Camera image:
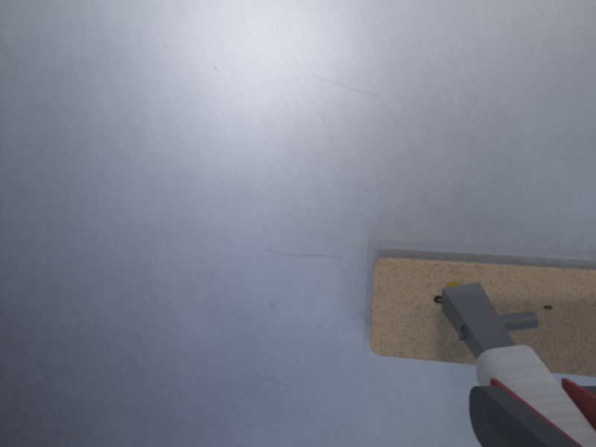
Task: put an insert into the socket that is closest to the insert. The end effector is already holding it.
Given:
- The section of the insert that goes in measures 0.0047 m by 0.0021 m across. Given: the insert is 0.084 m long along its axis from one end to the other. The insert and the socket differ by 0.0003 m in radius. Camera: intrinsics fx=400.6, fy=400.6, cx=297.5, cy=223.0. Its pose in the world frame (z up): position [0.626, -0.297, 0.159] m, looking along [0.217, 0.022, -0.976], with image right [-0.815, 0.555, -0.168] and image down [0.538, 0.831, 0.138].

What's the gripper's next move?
Tilt the insert's back end 9° to the left and 16° toward the top of the picture, pivoting on its tip. Turn it 10° clockwise, as seen from its back end. Move the insert 3 mm to the left and 6 mm toward the bottom of the picture. Then push it straight in.

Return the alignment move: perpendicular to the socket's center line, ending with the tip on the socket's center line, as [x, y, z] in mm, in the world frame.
[5.5, 3.5, 0.0]

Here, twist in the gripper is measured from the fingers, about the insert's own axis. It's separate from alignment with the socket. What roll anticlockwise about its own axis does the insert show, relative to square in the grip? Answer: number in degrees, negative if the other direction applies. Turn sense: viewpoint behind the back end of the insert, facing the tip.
10

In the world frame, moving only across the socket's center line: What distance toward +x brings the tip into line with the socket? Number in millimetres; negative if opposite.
6

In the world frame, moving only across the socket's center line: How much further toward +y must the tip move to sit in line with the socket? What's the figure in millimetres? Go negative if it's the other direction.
3

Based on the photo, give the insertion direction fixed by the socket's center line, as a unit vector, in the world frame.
[0.00, 0.00, -1.00]
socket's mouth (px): x=441, y=299
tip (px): x=452, y=284
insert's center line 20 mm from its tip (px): x=477, y=323
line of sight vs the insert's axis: 38°
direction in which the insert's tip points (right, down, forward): [0.00, -0.41, 0.91]
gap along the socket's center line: 2 mm
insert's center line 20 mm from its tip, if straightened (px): x=467, y=305
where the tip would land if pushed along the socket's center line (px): x=451, y=282
